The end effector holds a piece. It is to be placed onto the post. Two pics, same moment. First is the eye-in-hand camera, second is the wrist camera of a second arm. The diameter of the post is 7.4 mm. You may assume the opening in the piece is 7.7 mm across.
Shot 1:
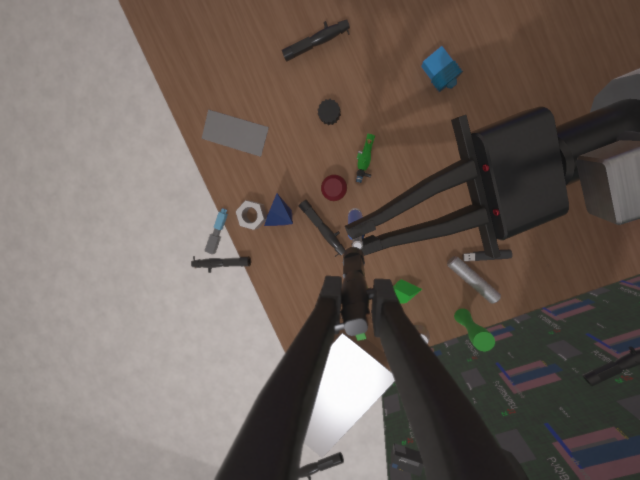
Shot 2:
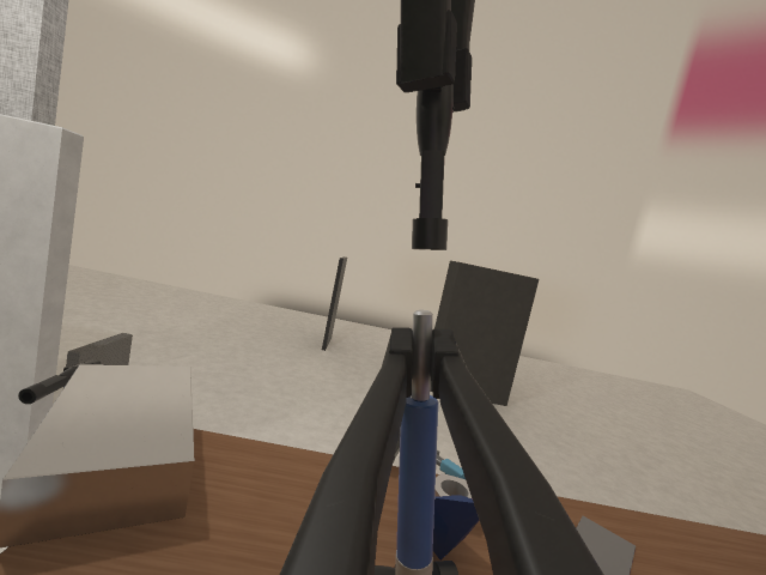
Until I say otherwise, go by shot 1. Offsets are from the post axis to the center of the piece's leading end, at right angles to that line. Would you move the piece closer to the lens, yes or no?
No
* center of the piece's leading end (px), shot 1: [353, 256]
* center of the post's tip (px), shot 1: [357, 246]
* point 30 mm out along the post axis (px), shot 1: [358, 261]
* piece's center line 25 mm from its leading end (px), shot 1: [354, 271]
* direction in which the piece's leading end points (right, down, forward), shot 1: [0.09, -0.29, 0.95]
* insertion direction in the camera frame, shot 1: [0.09, -0.29, 0.95]
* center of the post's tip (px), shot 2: [423, 310]
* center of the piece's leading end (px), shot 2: [429, 249]
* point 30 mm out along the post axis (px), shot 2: [426, 229]
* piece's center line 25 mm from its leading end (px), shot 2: [431, 181]
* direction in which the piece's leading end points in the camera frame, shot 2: [-0.03, 1.00, 0.09]
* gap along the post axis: 0.0227 m
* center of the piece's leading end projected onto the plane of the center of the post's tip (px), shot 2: [426, 310]
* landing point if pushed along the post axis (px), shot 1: [353, 245]
